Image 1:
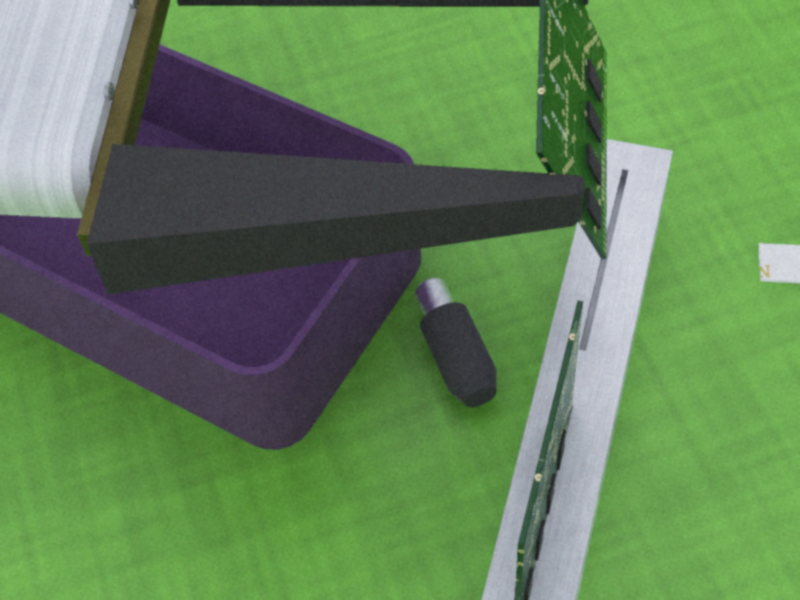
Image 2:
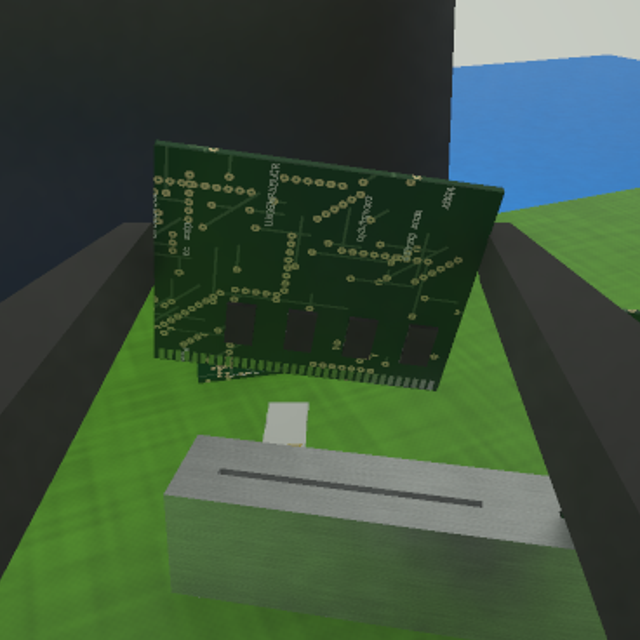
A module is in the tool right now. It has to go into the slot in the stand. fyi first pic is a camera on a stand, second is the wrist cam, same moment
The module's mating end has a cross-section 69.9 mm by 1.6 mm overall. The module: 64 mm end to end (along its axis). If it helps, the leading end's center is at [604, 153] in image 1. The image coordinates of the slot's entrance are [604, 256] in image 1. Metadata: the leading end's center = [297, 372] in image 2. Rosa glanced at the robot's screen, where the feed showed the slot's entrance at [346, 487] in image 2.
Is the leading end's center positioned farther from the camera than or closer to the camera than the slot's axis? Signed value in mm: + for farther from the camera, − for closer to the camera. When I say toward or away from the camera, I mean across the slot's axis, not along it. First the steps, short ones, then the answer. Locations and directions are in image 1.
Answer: Image 1: leading end at [604, 153], slot at [604, 256]
Image 2: leading end at [297, 372], slot at [346, 487]
Let g be the gap along the axis, d the offset away from image 1's camera, and s the offset to the right in image 1
s ≈ -3.9 mm
In image 1 it looks 30.2 mm out along the axis: 0.57 g + 0.82 d + 0.01 s = 30.2
In image 2 it looks 25.6 mm out along the axis: 0.76 g + 0.05 d + 0.65 s = 25.6
Solving: g = 36.3 mm, d = 11.7 mm
Answer: 11.7
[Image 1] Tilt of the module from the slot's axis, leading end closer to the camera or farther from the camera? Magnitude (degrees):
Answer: Farther, 11°
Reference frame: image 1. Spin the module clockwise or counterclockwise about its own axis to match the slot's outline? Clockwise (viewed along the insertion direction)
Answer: Clockwise
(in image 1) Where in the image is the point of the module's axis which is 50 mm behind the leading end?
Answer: [556, 63]
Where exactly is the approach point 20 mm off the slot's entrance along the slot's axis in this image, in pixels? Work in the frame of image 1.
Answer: [609, 218]
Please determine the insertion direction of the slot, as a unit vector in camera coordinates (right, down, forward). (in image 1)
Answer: [0.05, 0.54, 0.84]
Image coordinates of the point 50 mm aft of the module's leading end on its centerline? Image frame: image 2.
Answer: [323, 218]
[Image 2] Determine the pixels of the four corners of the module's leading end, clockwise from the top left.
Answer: [160, 353], [430, 385], [431, 391], [159, 359]
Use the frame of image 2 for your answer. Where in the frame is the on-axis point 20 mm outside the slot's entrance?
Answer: [346, 421]
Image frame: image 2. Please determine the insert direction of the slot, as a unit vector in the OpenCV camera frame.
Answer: [0.00, 0.96, 0.27]
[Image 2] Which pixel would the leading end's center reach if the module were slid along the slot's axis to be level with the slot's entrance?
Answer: [299, 495]
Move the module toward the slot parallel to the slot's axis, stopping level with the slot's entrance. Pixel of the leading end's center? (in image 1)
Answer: [596, 224]
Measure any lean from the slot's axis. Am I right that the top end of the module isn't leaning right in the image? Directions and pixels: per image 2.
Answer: No
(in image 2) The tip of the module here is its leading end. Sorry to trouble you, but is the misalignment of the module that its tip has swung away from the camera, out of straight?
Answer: Yes
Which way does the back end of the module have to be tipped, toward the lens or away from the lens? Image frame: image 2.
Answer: Away from the lens
